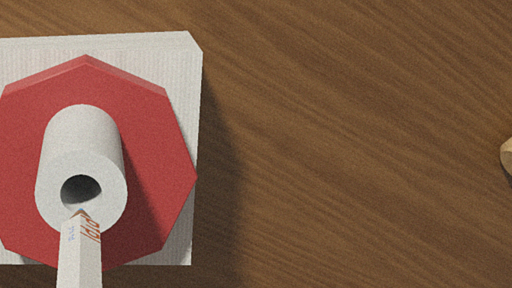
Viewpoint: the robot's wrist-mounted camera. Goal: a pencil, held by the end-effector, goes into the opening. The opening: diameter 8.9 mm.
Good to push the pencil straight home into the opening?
Yes. It's lined up and straight, so guide it straight in.

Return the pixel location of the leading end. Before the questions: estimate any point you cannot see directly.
[81, 209]

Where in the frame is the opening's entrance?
[81, 194]

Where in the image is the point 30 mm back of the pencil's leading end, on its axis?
[79, 274]

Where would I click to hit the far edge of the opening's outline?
[80, 213]

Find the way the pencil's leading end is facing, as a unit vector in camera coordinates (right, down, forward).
[-0.05, -0.34, 0.94]

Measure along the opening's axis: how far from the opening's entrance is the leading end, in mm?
9 mm

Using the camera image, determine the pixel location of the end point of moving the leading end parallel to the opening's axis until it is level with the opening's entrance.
[81, 195]
